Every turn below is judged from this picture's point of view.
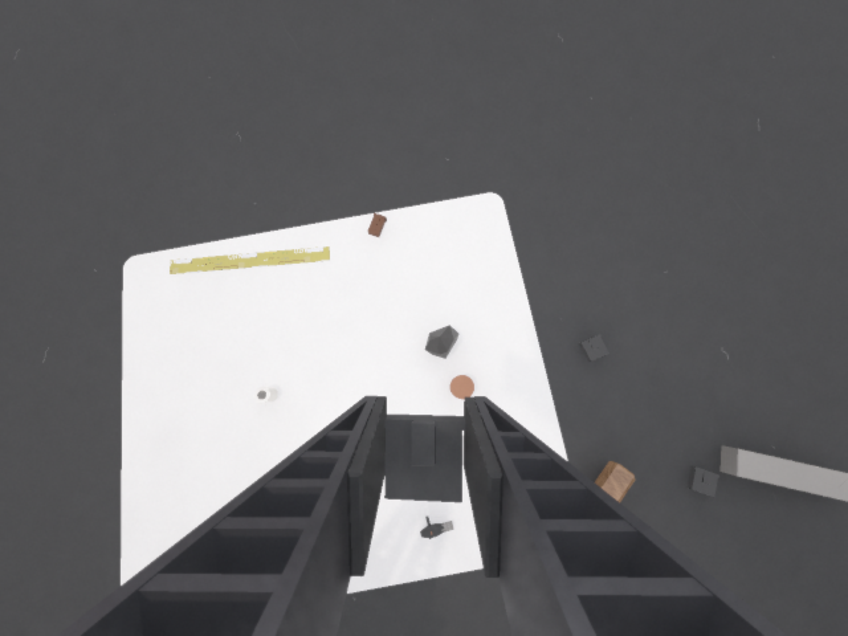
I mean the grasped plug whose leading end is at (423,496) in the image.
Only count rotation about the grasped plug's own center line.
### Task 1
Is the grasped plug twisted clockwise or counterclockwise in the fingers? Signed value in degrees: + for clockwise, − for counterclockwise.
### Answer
4
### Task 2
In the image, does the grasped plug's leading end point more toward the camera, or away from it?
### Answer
Away
